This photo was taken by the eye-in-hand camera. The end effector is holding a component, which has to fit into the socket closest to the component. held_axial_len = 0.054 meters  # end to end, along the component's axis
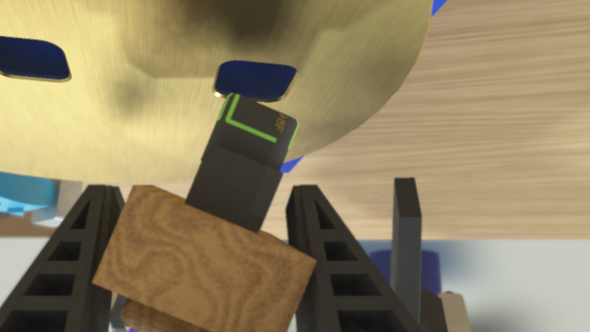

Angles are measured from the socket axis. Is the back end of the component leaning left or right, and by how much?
Left, 21.2°
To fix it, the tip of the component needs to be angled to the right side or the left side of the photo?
It needs to be angled to the left side.
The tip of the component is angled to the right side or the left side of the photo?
It is angled to the right side.
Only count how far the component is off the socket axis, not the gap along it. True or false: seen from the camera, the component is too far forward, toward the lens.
True
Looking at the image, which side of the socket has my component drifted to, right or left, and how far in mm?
Right, 1.7 mm
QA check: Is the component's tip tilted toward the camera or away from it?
The tip is tilted 13.6° toward the camera.
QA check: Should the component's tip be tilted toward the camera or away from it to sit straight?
The tip should be tilted 13.6° away from the camera.
